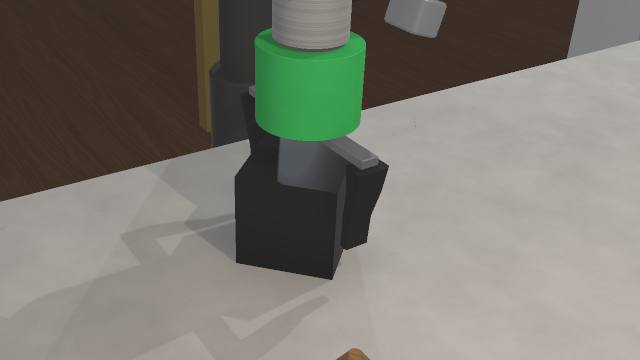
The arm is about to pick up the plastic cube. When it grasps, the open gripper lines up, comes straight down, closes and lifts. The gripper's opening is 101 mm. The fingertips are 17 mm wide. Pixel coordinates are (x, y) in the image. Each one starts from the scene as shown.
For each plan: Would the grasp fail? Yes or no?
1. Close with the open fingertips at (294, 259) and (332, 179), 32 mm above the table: No
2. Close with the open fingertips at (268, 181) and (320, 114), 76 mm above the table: Yes
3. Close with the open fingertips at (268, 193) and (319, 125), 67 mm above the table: Yes
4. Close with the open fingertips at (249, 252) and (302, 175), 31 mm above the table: No
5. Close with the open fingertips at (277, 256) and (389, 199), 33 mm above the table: Yes
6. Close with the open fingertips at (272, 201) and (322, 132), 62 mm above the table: No
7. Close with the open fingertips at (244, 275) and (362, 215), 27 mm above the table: Yes
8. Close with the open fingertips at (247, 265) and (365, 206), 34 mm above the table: Yes
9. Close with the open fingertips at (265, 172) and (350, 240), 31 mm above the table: No
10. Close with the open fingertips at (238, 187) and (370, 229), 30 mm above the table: No
